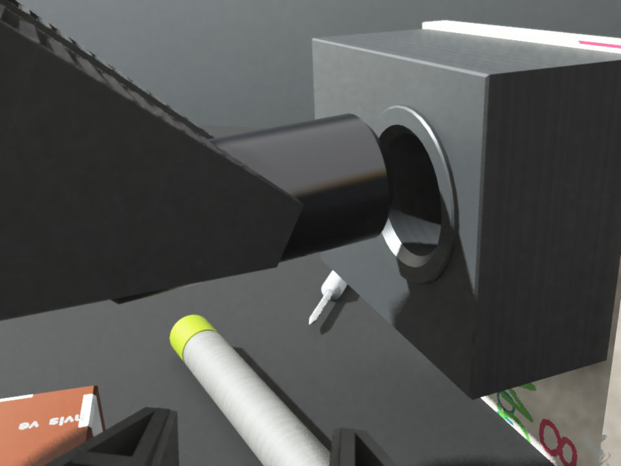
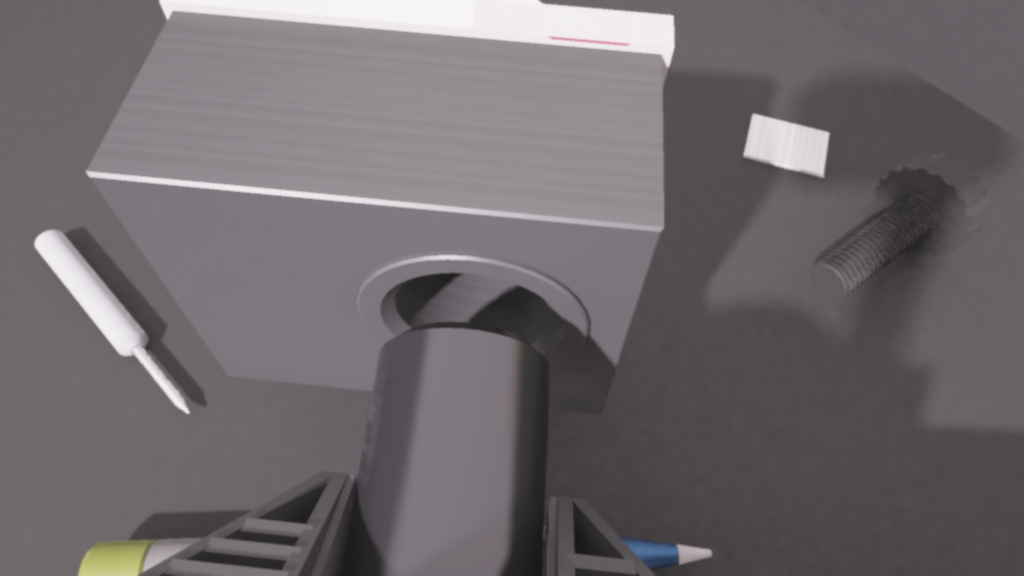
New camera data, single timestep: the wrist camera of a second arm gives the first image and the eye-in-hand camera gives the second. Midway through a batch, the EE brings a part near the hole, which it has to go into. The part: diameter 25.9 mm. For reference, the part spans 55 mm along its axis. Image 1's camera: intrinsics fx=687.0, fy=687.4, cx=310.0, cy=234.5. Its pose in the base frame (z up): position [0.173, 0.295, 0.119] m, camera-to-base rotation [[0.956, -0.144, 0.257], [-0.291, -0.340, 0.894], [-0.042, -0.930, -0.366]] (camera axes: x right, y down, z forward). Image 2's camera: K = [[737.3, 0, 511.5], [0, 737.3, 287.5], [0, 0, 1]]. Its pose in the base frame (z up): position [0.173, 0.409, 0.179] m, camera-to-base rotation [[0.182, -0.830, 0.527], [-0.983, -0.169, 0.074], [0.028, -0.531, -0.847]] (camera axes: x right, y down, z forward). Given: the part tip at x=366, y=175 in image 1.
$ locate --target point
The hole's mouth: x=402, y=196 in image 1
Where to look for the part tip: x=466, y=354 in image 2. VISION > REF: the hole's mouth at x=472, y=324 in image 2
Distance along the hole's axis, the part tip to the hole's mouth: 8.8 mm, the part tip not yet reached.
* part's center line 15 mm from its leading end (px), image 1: x=298, y=190
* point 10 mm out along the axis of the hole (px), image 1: x=360, y=204
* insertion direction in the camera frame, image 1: [0.93, -0.17, 0.33]
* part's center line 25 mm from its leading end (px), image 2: x=448, y=523
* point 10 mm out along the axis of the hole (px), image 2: x=464, y=379
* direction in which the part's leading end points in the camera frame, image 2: [0.07, -0.87, 0.49]
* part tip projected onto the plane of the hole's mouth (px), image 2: x=473, y=305
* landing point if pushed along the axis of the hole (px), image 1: x=403, y=169
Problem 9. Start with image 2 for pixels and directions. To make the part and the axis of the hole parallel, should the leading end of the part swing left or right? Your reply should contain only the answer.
right
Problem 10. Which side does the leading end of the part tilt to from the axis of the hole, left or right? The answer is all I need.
left
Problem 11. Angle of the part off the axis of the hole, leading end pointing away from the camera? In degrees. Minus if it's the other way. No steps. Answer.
-3
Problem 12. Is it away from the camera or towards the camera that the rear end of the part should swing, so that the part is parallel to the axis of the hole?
towards
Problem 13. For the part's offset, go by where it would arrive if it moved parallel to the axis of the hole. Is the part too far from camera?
No
